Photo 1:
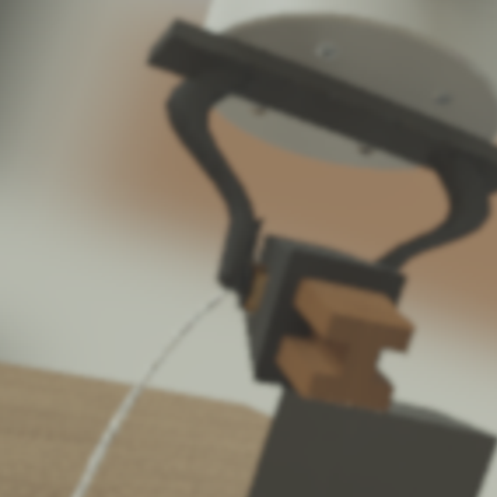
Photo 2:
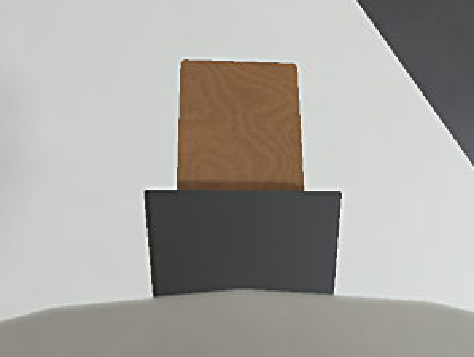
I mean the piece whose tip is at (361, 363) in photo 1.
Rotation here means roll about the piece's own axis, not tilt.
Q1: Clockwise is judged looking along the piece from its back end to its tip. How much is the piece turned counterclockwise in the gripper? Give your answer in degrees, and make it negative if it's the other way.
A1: -6
